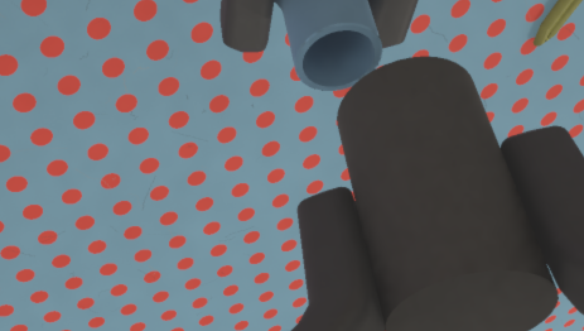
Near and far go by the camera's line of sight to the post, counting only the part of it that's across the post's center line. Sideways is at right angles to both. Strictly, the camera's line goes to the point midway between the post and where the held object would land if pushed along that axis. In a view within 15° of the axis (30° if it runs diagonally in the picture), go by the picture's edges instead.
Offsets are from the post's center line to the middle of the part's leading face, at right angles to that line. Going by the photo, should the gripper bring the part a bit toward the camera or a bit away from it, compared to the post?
A bit toward the camera, 6 mm.
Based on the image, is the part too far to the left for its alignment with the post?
No
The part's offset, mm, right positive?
6 mm
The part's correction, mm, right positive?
-6 mm
